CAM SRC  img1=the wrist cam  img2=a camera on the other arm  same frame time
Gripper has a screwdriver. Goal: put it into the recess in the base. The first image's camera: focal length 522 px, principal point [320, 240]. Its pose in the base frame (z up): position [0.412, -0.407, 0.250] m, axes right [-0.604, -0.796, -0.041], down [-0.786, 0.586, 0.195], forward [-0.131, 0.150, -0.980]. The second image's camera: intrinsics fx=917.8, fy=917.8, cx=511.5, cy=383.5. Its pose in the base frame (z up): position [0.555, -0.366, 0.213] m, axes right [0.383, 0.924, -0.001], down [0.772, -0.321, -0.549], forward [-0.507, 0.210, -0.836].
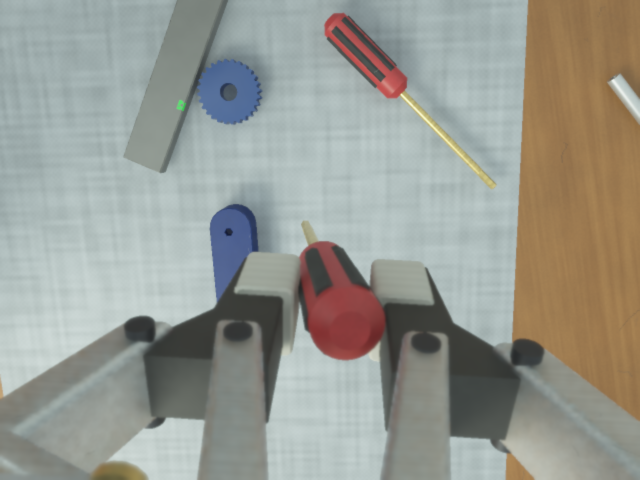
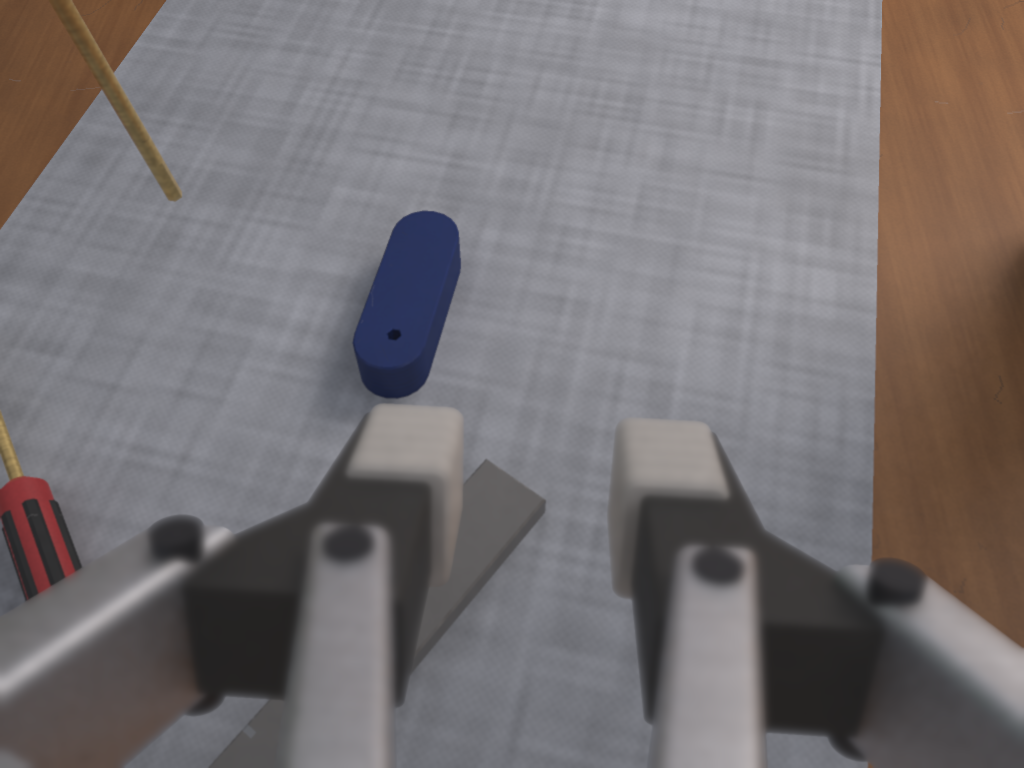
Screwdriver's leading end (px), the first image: [305, 224]
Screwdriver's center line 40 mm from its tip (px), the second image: [80, 35]
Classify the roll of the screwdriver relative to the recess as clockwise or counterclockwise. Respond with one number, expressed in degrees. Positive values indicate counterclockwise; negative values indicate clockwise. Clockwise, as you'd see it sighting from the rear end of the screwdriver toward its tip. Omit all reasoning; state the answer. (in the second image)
-6
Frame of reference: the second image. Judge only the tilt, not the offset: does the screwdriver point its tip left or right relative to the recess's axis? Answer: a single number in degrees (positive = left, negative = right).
-7
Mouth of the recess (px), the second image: [393, 334]
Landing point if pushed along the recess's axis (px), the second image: [237, 342]
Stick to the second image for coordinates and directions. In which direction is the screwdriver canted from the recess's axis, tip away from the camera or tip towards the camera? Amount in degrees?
Towards, 4°
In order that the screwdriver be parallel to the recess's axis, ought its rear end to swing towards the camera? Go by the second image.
Yes
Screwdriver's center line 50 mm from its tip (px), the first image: [318, 254]
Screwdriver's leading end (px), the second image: [175, 196]
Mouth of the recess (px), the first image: [228, 232]
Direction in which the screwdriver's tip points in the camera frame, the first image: [-0.09, -0.19, 0.98]
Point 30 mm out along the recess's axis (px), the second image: [380, 260]
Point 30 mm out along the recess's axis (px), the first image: [213, 245]
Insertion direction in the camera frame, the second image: [0.00, 0.55, 0.84]
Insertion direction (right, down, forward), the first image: [0.04, -0.19, 0.98]
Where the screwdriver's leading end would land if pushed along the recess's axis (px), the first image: [313, 204]
